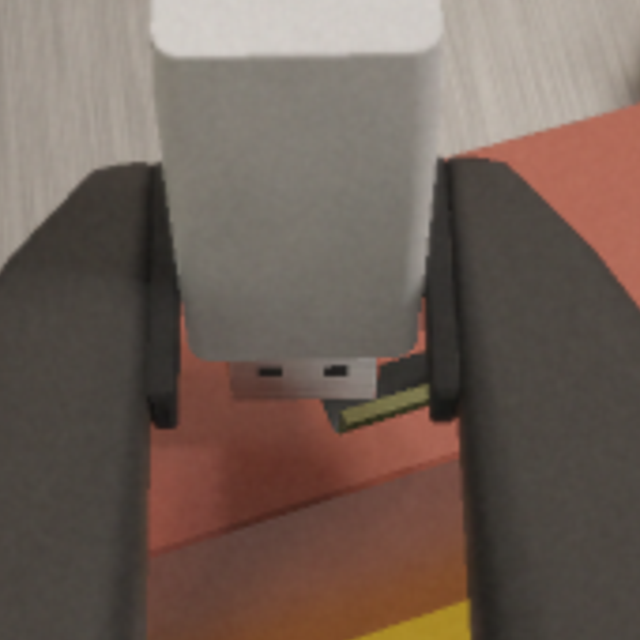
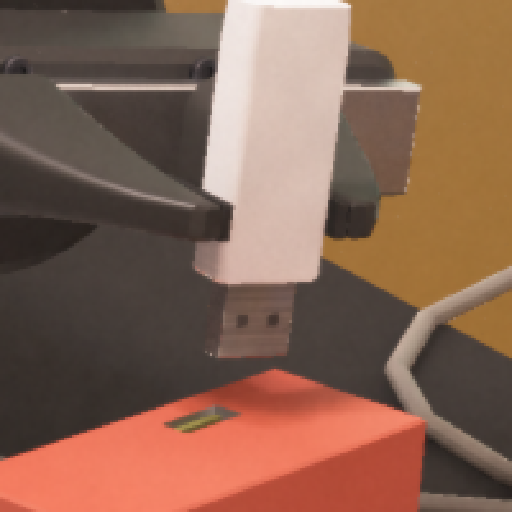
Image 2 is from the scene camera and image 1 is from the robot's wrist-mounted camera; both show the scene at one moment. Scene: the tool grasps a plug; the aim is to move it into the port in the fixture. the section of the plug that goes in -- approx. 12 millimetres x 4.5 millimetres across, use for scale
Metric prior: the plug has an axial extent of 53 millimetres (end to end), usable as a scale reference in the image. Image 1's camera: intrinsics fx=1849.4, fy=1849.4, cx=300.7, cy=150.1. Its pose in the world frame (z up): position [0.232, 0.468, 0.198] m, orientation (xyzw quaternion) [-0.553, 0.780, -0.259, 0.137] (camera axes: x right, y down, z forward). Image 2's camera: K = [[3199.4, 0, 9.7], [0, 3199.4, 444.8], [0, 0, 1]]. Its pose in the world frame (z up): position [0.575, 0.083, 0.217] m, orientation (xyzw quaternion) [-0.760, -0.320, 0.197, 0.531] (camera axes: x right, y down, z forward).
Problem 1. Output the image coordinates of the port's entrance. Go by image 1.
(392, 389)
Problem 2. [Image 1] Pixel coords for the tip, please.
(303, 376)
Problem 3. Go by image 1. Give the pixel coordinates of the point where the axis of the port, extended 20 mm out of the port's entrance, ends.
(420, 275)
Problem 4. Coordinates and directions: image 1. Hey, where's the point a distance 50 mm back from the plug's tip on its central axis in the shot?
(296, 21)
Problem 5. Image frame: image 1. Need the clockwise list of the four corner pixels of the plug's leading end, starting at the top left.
(231, 352), (374, 350), (376, 399), (230, 402)
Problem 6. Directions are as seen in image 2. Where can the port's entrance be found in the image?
(202, 419)
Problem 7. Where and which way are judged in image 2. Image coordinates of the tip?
(245, 353)
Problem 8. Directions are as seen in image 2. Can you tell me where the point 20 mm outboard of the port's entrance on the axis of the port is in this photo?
(210, 289)
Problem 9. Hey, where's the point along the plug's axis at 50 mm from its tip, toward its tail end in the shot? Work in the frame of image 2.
(288, 19)
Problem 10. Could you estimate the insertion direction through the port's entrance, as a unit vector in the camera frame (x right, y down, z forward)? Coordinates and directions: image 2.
[-0.04, 0.93, 0.36]
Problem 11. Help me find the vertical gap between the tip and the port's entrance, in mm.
8.2 mm
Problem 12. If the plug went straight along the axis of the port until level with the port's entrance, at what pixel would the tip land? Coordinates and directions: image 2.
(241, 405)
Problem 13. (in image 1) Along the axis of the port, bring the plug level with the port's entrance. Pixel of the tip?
(296, 419)
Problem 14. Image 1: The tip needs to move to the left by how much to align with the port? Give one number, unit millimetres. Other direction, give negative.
-7.6
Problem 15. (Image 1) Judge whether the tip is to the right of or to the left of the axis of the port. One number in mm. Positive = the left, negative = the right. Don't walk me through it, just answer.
7.6
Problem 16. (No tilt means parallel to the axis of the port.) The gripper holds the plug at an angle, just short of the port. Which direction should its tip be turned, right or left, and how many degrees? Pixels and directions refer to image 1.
Left, 4 degrees
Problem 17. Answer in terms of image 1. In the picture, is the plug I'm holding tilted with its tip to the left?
No
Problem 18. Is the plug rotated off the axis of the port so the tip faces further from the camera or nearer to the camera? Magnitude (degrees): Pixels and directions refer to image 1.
further, 3°
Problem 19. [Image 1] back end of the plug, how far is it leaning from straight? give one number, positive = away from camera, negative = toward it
-3°
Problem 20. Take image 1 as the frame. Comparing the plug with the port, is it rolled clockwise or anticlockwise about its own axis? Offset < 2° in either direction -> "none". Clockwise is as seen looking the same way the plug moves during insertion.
clockwise
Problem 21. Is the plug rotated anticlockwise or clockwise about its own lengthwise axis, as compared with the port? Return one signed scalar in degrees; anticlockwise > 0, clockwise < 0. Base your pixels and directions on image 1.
-20
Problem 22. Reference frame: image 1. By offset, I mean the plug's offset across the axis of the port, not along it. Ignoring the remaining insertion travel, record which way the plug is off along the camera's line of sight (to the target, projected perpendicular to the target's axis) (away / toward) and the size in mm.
Toward, 4.8 mm
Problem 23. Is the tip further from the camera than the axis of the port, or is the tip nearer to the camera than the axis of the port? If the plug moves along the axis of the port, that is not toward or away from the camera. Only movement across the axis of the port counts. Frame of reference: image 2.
further
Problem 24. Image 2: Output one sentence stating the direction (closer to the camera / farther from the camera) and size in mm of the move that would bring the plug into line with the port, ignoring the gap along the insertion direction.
Move it 7.0 mm closer to the camera.
